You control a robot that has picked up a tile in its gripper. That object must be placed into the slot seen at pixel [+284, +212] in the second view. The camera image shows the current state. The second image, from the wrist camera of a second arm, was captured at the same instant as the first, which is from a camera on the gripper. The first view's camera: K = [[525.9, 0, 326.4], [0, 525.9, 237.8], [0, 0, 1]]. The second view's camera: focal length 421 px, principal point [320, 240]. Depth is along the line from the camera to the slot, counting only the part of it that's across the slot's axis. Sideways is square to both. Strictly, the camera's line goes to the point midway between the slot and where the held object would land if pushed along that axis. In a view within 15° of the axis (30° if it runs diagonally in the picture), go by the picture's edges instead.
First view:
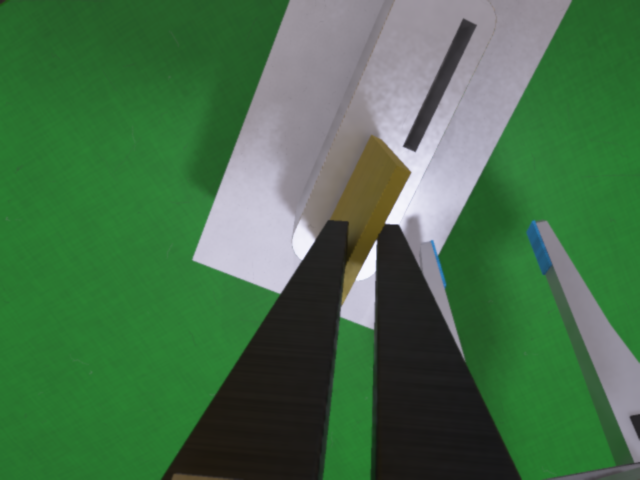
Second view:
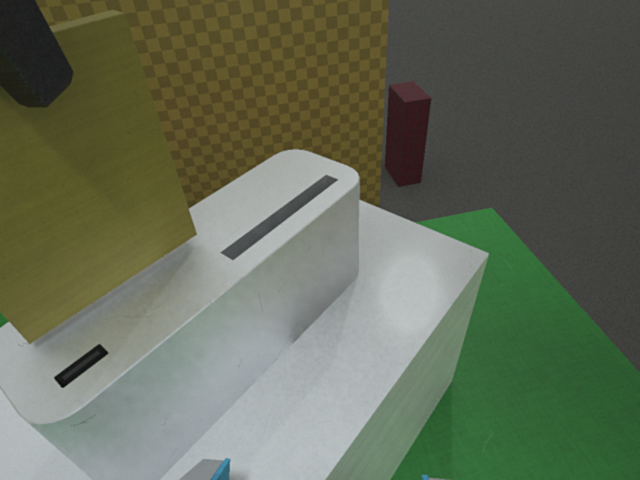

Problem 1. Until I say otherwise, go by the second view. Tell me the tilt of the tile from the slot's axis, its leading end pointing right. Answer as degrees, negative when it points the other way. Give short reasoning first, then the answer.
Leading end at [118, 279]
50 mm back along its center line: [33, 123]
If it were straight, that would be at [32, 121]
The difference has a component of 1.0 px right
At about 5.16 px/mm, that's 1.0 / 5.16 = 0.2 mm
Its tail end leans asin(0.2 / 50) = 0° that way
Answer: 0
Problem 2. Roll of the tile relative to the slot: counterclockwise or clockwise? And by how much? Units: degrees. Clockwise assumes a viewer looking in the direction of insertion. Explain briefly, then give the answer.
Across its leading end, its midline runs from [25, 339] to [192, 231]
Matched to the slot, that would run from [27, 341] to [191, 230]
So it's rolled about 2° clockwise
Answer: clockwise, 2°
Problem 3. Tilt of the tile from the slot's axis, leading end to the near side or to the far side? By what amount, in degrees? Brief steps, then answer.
If it were straight, the tile would be seen about 50° from end-on
It's seen about 49° from end-on
Its tail end leans 50 - 49 = 1° to the near side, so its leading end points to the far side
Answer: far side, 1°
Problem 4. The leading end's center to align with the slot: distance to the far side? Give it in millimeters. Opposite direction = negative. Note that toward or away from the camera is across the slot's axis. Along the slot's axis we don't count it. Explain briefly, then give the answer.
The second view: leading end at [118, 279], slot at [284, 212]
The first view: leading end at [348, 194], slot at [438, 87]
Let g be the gap along the axis, d the offset away from the second view's camera, and s the offset to the right in the second view
s ≈ -55.6 mm
In the second view it looks -12.9 mm out along the axis: 0.79 g + 0.59 d + 0.14 s = -12.9
In the first view it looks -27.3 mm out along the axis: 0.22 g - 0.72 d + 0.66 s = -27.3
Solving: g = 2.7 mm, d = -12.2 mm
Answer: 12.2
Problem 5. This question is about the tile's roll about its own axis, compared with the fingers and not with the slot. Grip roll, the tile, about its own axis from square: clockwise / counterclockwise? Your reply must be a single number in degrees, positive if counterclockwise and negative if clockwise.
-23
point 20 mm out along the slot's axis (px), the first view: [450, 89]
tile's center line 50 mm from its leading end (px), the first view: [359, 230]
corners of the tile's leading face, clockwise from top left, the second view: [22, 334], [188, 228], [197, 234], [29, 344]
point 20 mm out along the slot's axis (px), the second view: [277, 163]
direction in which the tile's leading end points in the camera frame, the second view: [0.04, 0.73, 0.68]
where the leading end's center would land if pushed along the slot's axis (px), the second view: [122, 285]
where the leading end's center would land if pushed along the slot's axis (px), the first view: [348, 192]
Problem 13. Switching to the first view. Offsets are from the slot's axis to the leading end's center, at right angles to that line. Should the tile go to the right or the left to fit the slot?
It should go to the right.
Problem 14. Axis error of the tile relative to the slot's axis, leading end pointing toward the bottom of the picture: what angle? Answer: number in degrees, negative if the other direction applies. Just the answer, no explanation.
-1
